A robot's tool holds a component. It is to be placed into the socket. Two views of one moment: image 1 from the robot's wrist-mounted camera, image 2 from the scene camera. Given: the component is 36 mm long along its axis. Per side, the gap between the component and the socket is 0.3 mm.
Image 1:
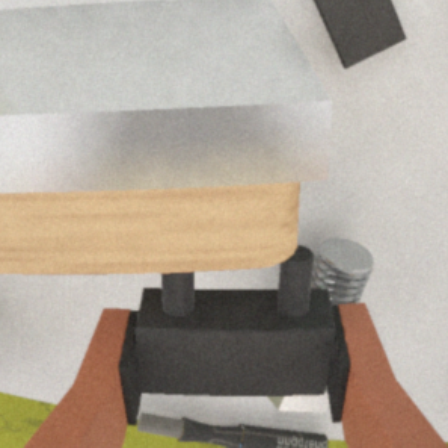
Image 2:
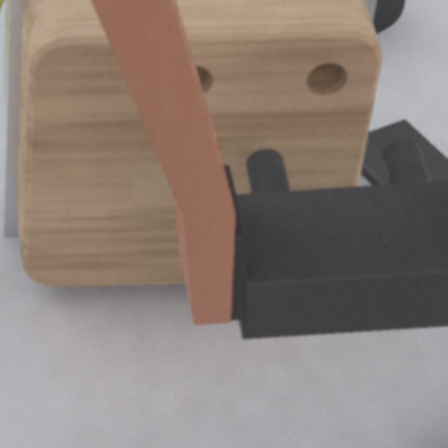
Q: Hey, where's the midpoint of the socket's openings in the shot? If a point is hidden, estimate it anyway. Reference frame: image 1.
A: [171, 241]
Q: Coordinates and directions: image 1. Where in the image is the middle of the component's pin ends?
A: [237, 253]
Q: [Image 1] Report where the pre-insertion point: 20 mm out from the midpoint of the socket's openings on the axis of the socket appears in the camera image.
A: [177, 324]
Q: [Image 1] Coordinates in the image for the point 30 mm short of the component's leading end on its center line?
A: [234, 357]
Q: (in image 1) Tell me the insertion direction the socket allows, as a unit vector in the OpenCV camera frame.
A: [-0.06, -0.94, -0.35]
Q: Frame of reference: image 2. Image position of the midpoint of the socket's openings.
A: [259, 80]
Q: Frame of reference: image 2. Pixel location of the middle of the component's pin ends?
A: [332, 155]
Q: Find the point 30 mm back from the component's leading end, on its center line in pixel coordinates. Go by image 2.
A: [362, 277]
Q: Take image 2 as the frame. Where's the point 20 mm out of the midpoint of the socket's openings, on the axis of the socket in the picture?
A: [278, 154]
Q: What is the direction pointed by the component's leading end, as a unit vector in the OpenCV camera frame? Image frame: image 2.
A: [-0.01, -0.68, 0.73]
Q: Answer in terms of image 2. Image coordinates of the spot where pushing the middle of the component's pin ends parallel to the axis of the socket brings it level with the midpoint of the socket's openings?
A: [321, 119]
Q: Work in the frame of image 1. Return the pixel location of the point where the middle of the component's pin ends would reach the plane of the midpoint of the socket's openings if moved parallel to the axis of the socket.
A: [237, 210]
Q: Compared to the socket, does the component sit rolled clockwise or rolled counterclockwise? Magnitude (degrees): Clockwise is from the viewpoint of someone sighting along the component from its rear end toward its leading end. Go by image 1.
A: Counterclockwise, 4 degrees
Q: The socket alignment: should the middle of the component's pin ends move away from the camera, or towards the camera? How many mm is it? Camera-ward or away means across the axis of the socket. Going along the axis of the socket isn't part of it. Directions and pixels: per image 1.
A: Towards, 9.4 mm
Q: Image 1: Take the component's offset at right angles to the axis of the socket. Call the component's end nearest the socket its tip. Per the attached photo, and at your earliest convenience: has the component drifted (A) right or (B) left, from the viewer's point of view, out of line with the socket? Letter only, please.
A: A
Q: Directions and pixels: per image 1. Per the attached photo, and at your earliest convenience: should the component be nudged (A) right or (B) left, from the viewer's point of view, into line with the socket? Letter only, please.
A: B
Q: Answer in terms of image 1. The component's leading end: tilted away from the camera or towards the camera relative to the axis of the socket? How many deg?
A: Towards, 1 degree
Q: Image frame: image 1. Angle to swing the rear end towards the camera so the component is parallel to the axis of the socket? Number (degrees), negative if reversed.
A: 1
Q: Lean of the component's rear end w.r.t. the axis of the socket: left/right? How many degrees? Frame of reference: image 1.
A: Left, 1 degree
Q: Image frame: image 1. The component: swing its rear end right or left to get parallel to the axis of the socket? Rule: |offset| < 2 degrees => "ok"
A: ok
